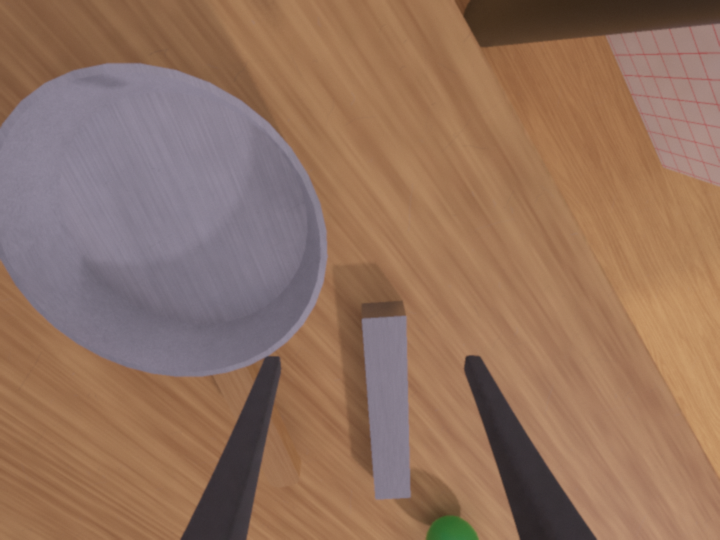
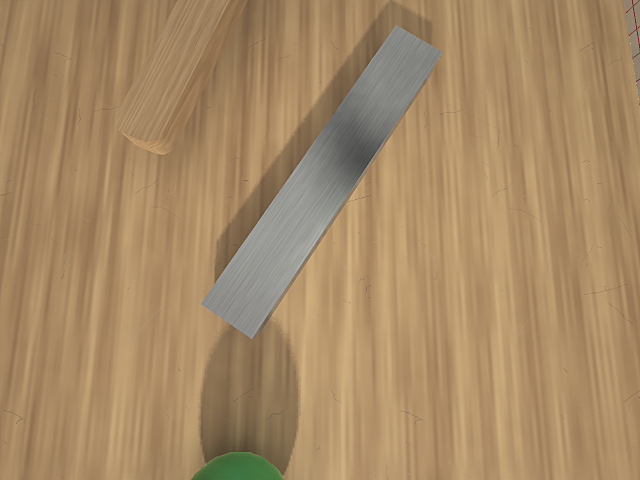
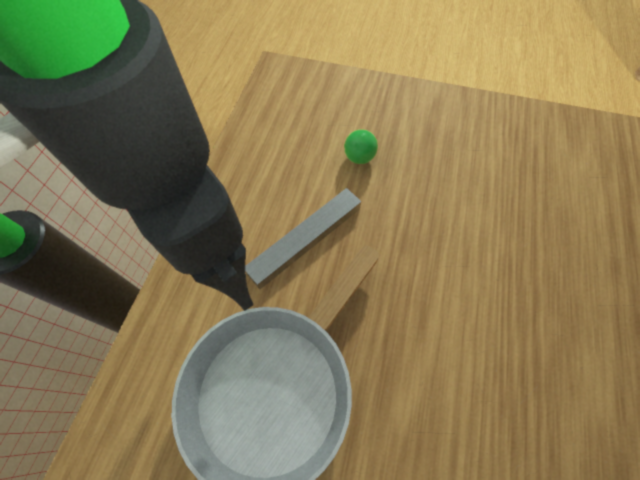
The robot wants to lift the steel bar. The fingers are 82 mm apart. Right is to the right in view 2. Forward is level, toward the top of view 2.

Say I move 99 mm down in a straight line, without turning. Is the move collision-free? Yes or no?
No
